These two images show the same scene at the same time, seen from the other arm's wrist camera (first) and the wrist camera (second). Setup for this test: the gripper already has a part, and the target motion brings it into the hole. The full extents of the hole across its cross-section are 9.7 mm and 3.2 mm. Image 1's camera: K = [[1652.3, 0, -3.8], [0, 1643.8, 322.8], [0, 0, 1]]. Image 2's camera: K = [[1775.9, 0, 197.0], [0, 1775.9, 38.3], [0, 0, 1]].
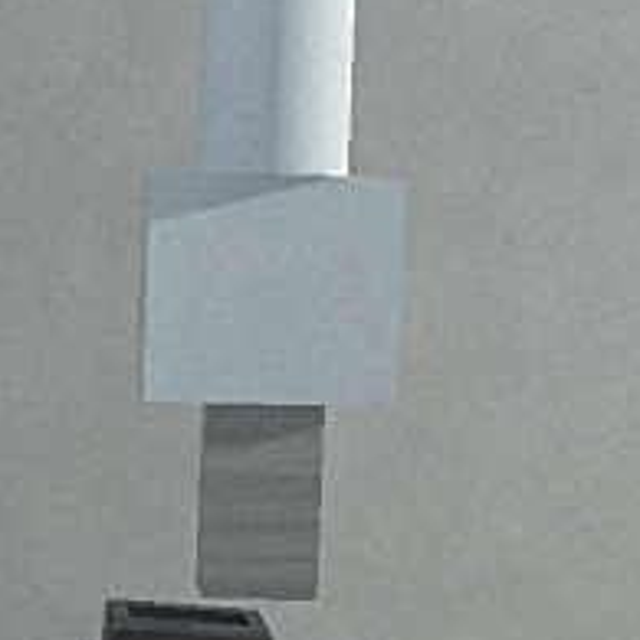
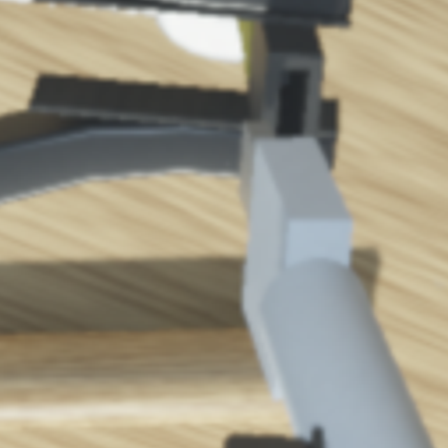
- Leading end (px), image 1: (255, 596)
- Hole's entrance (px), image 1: (188, 615)
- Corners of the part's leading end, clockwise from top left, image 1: (198, 591), (307, 593), (313, 600), (202, 598)
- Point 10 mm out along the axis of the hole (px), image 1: (200, 496)
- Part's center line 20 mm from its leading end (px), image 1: (265, 341)
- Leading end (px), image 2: (252, 156)
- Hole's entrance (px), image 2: (292, 108)
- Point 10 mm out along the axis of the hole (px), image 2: (301, 151)
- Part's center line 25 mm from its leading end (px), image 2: (296, 269)
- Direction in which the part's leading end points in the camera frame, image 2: [-0.14, -0.38, 0.91]
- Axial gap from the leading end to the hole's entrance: 3.5 mm
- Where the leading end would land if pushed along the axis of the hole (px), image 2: (249, 141)
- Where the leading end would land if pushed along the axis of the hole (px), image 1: (250, 638)
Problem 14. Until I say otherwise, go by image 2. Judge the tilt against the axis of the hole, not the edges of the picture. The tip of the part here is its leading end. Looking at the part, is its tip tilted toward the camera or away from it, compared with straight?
away
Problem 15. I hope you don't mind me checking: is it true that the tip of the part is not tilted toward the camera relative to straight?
Yes
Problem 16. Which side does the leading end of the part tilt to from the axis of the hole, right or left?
Left
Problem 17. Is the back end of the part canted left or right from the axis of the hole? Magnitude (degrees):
5.6° right
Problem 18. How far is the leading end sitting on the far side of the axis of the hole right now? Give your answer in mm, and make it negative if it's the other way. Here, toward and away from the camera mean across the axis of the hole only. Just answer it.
3.1
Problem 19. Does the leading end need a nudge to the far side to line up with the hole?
No
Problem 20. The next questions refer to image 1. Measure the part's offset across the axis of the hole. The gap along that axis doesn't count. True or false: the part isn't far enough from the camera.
True
